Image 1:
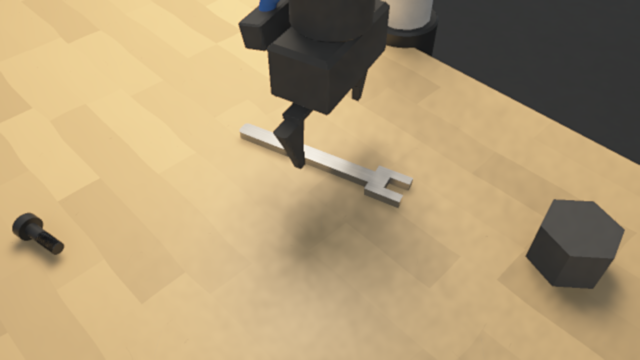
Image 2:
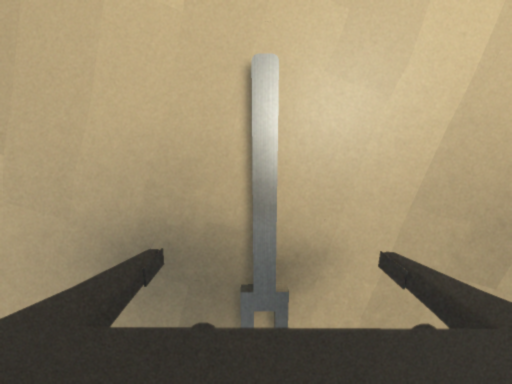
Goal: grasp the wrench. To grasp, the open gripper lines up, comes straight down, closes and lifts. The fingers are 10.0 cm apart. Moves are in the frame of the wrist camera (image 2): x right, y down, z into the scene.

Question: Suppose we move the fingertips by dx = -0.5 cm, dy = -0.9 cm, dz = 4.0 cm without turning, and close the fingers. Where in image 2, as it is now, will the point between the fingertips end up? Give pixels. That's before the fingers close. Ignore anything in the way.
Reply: (260, 224)

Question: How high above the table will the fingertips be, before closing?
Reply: 0.6 cm

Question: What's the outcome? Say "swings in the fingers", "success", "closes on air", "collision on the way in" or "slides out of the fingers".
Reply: success

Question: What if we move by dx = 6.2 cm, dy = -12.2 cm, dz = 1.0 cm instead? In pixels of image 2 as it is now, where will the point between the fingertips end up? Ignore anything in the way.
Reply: (392, 13)

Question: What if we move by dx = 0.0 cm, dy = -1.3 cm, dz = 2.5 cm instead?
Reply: (269, 221)

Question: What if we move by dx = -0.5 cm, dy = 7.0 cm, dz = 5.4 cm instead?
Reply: (259, 330)
